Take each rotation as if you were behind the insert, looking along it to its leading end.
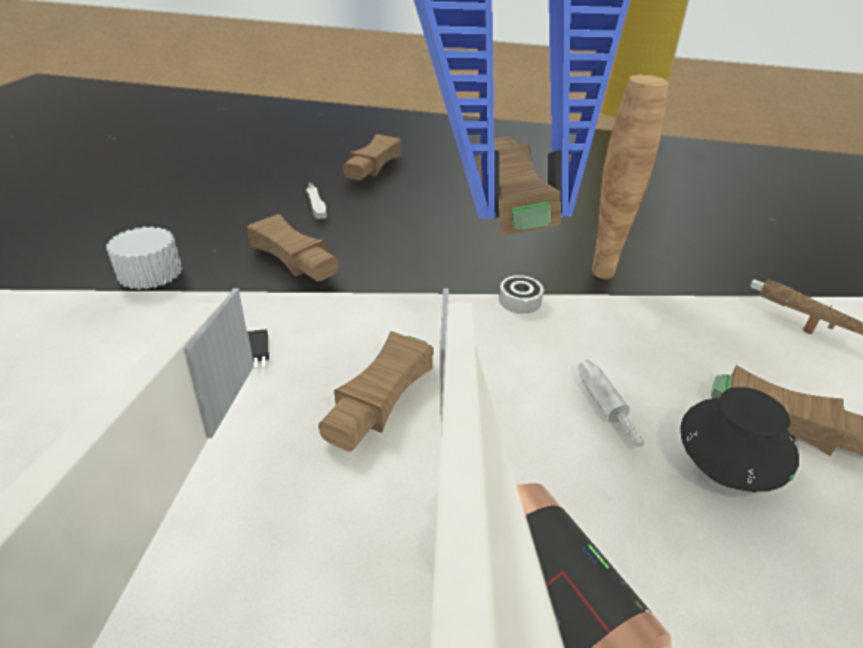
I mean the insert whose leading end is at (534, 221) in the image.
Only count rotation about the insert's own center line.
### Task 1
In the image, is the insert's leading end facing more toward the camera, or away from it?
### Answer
Toward
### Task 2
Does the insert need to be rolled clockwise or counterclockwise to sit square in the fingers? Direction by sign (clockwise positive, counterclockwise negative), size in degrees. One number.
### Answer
-10.2
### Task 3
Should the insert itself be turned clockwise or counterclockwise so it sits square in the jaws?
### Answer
Counterclockwise
